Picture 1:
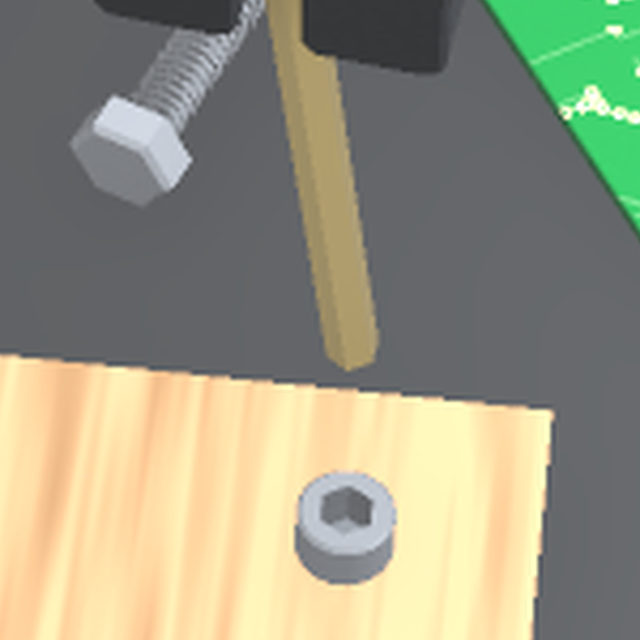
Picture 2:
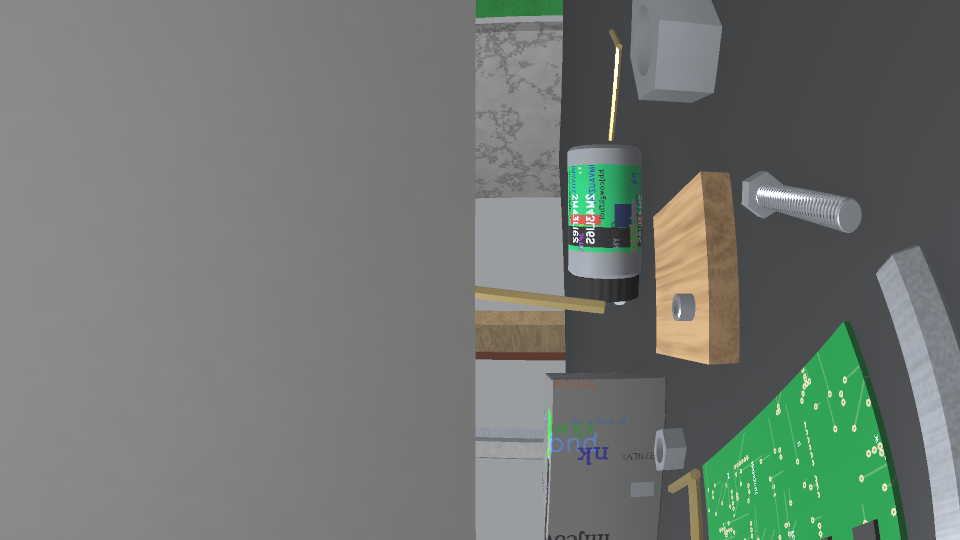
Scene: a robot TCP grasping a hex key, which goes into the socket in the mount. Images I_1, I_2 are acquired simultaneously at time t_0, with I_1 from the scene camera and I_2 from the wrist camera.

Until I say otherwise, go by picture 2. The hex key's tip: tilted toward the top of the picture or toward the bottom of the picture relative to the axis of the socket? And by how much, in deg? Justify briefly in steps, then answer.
Tip at (604, 307)
30 mm back along its center line: (506, 295)
If it were straight, that would be at (505, 307)
The difference has a component of 11.4 px toward the top of the picture
At about 3.31 px/mm, that's 11.4 / 3.31 = 3.4 mm
Its rear end leans asin(3.4 / 30) = 7° that way, so its tip points toward the bottom of the picture
So: 7 deg down
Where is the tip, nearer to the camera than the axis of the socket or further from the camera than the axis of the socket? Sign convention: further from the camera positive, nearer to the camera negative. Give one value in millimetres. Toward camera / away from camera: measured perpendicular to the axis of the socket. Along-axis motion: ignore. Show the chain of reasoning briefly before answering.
Picture 2: tip at (604, 307), socket at (675, 307)
Picture 1: tip at (352, 350), socket at (346, 510)
Let g be the gap along the axis, d the offset away from picture 2's camera, and s the offset downward in picture 2
s ≈ -0.2 mm
In picture 2 it looks 21.5 mm out along the axis: 0.95 g + 0.3 d = 21.5
In picture 1 it looks 12.8 mm out along the axis: 0.54 g - 0.84 d - 0.08 s = 12.8
Solving: g = 22.8 mm, d = -0.6 mm
So: -0.6
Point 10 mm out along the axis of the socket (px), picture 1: (349, 444)
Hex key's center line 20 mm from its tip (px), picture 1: (329, 205)
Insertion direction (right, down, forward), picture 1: [-0.01, 0.51, 0.86]
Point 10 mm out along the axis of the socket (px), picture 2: (644, 307)
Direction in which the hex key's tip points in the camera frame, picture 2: [0.98, 0.11, -0.17]
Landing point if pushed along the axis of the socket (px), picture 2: (676, 306)
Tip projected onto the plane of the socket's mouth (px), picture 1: (344, 503)
